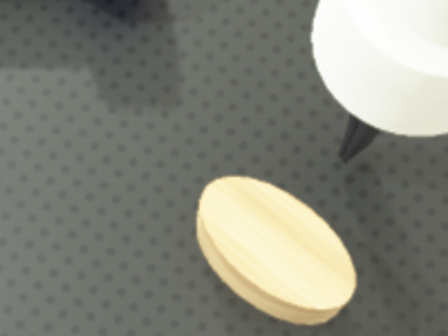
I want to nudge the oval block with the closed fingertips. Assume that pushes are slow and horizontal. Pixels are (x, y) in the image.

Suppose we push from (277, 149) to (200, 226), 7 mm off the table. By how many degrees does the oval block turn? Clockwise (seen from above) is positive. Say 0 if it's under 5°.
-30
